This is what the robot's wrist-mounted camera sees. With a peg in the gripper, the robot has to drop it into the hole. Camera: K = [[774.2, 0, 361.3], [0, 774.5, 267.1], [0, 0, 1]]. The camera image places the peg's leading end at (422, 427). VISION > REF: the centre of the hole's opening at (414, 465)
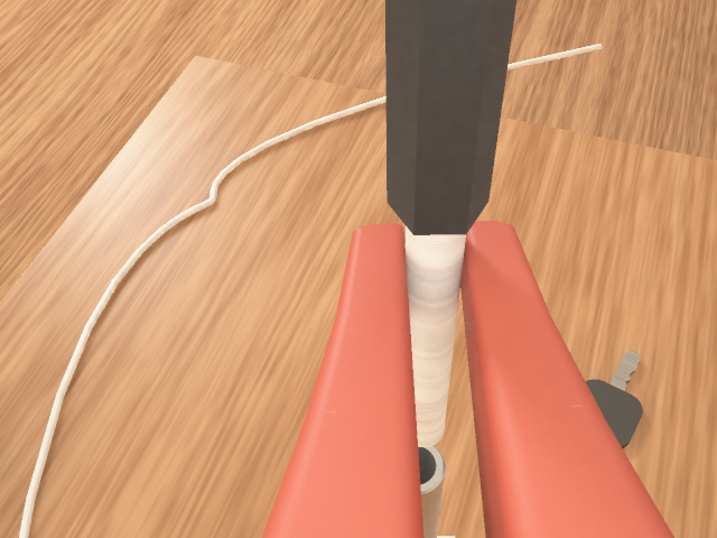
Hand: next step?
Shift the peg 0.9 mm left and 3.6 mm to the far side. Then push it straight in.
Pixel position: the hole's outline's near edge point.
(413, 485)
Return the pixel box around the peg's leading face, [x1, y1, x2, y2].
[401, 408, 444, 447]
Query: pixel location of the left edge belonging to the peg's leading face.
(401, 426)
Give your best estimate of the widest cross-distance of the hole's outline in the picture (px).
42
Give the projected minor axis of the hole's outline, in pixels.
39
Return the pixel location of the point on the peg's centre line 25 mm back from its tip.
(428, 335)
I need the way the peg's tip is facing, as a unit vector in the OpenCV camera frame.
[0.03, 0.63, 0.78]
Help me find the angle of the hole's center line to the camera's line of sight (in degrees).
24.6
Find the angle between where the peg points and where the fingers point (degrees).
90.0
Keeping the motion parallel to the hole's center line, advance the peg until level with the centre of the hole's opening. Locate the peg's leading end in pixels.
(419, 484)
